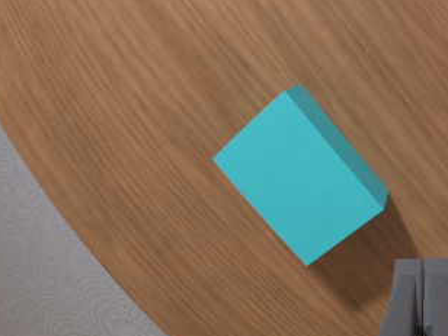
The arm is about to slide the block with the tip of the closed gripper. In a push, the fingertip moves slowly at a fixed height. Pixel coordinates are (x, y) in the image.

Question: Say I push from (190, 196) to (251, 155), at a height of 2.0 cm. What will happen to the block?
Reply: It slides, and turns clockwise by about 20° (seen from above).
